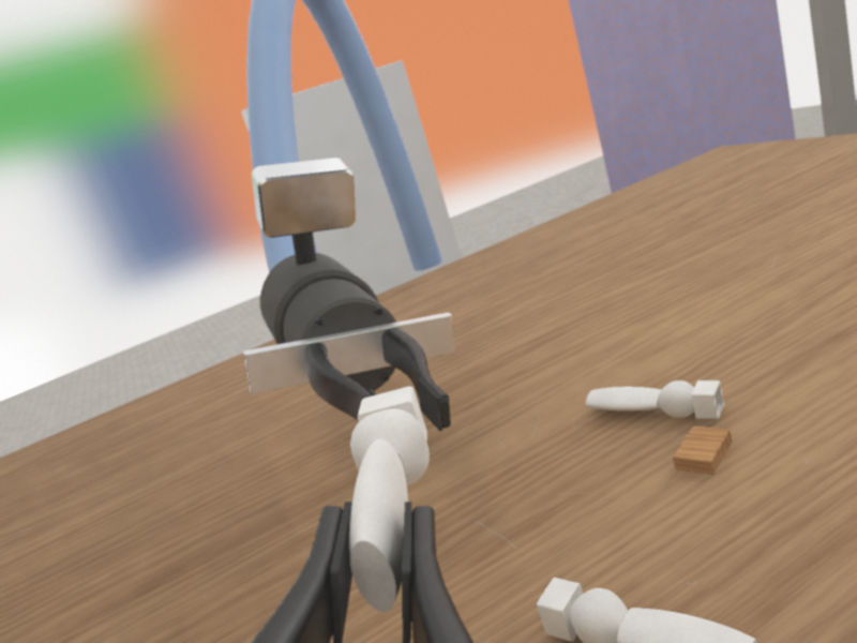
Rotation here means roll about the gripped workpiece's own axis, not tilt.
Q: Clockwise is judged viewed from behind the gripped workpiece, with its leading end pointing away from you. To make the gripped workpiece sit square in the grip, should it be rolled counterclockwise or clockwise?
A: clockwise
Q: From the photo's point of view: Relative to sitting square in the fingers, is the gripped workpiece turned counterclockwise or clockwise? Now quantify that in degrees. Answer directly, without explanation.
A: 16° counterclockwise
